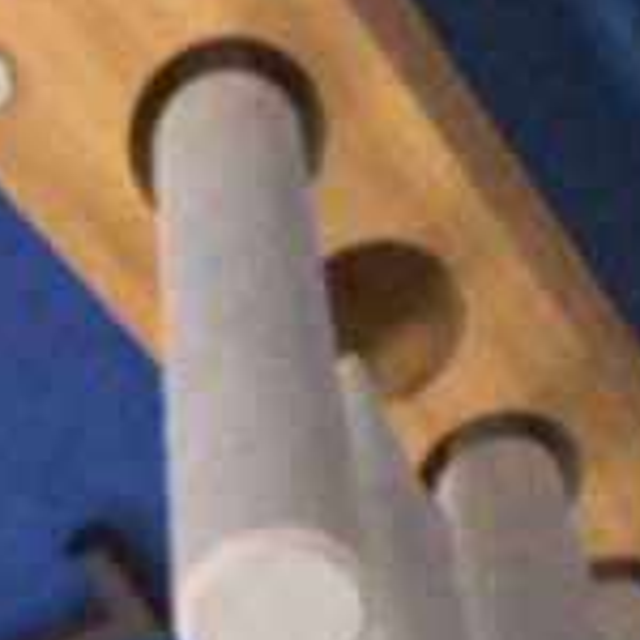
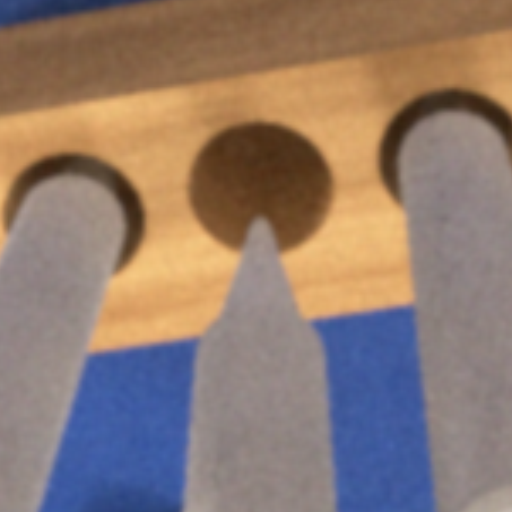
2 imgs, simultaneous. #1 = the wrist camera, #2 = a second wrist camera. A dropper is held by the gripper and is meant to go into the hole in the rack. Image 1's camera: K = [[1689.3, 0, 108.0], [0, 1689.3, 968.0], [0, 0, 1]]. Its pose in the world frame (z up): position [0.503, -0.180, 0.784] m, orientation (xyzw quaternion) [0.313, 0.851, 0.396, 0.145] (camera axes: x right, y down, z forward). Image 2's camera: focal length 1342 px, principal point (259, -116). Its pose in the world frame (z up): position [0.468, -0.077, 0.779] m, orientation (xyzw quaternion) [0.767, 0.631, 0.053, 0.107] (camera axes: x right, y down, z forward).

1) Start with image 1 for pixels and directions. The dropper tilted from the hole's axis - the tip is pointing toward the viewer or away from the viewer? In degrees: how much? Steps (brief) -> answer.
If it were straight, the dropper would be seen about 31° from end-on
It's seen about 34° from end-on
Its back end leans 34 - 31 = 3° away from the viewer, so its tip points toward the viewer
Final answer: 3° toward

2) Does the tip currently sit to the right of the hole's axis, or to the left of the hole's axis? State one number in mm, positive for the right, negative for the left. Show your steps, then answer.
Tip at (350, 364), hole at (372, 328)
Gap along the axis ≈ 3.9 mm
Pushed straight in, it lands at (347, 342)
Its miss has a component of 28.0 px to the left
Scale that way ≈ 10.68 px/mm
Offset = 28.0 / 10.68 = 2.6 mm
Final answer: -2.6

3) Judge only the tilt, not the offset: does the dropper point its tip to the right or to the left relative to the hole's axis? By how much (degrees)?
1° right
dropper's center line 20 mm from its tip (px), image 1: (370, 498)
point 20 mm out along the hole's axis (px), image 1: (396, 446)
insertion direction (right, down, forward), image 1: [0.00, -0.76, 0.64]
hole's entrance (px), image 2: (260, 189)
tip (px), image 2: (260, 226)
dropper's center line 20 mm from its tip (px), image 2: (260, 325)
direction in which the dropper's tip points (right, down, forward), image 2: [0.00, -0.26, 0.97]
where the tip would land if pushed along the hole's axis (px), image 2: (262, 210)

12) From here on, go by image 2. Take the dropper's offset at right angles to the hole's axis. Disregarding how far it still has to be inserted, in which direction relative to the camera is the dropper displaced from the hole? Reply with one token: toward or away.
away

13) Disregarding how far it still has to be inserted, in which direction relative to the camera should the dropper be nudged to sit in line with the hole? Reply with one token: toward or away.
toward

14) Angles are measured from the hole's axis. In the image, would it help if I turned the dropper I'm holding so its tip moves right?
Yes

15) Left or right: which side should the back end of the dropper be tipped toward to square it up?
Left
